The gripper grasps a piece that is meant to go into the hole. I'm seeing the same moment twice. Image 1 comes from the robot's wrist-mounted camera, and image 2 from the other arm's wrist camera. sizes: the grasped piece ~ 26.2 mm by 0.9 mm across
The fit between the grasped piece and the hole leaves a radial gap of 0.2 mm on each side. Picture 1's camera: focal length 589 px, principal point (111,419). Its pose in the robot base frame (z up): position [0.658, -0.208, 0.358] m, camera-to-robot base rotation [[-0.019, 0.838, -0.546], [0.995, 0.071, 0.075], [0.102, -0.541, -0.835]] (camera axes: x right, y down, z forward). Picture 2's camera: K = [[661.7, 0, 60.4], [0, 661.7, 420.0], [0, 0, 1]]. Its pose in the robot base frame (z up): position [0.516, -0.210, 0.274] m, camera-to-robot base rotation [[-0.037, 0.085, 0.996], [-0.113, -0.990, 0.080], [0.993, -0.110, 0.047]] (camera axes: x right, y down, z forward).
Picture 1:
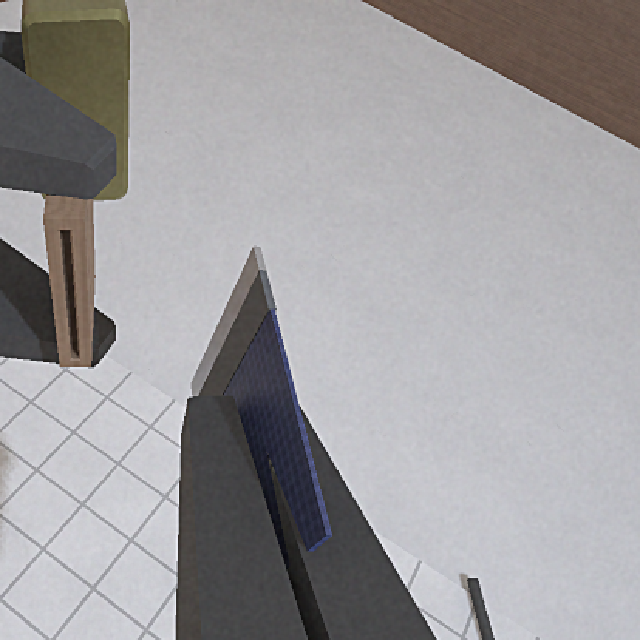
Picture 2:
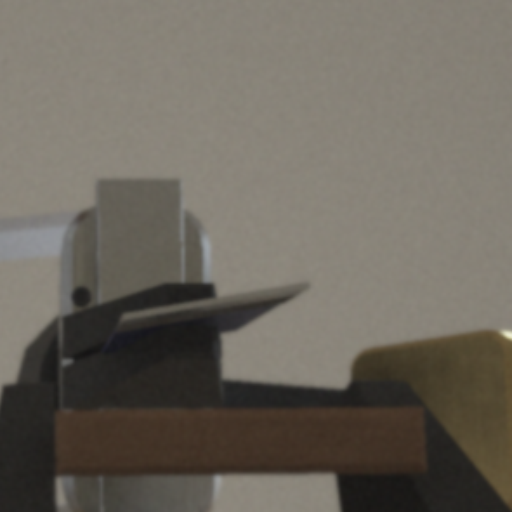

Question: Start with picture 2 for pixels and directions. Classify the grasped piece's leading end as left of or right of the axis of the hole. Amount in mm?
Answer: right, 7.0 mm
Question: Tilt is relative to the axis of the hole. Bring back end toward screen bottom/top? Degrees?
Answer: Toward screen bottom, 3°
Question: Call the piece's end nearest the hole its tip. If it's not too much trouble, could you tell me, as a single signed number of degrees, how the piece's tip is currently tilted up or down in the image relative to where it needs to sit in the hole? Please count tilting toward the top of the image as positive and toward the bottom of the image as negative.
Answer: -3°
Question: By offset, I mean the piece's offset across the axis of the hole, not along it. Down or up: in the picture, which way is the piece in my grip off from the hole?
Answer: up
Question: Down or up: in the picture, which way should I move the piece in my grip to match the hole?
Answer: down
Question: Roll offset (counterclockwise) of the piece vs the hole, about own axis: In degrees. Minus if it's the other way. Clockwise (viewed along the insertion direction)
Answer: -10
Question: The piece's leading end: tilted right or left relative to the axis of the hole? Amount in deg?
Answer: 0°
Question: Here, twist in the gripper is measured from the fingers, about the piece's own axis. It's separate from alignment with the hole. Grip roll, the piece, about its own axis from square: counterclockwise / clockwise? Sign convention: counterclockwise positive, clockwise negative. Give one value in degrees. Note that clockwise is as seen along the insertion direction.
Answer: -10
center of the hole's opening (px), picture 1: (70,303)
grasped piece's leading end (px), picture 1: (220,324)
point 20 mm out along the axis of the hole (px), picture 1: (62,409)
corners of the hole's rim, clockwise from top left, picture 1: (59,231), (69,231), (78,359), (71,359)
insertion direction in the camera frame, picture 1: [0.02, -0.83, 0.56]
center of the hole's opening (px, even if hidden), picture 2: (185,451)
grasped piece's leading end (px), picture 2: (217,300)
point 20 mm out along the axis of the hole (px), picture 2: (157,456)
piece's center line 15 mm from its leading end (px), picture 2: (193,321)
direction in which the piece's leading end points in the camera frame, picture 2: [0.02, -0.04, -1.00]
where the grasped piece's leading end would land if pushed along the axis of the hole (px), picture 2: (239,276)
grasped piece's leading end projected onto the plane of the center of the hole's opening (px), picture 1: (214,268)
